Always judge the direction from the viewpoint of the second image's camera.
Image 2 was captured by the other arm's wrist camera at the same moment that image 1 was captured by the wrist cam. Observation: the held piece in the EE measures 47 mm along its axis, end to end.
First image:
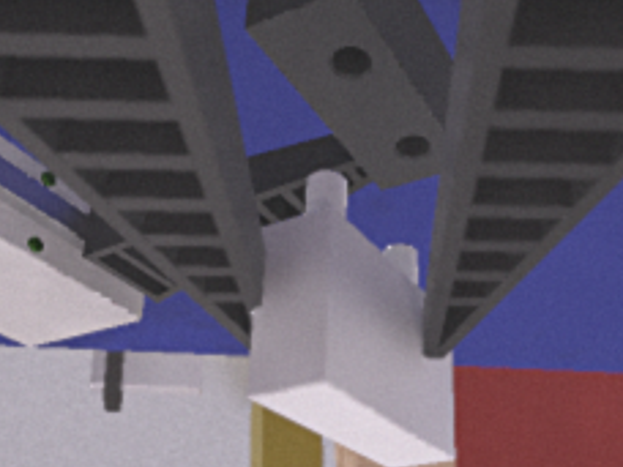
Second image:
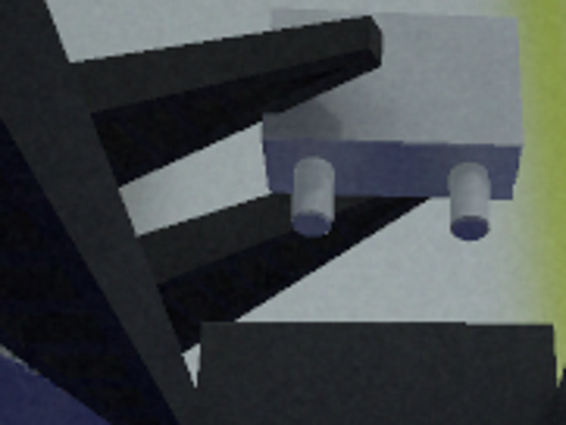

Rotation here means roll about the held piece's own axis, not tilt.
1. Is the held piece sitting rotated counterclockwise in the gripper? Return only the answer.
No

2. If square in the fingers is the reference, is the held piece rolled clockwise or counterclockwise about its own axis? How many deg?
Clockwise, 30°
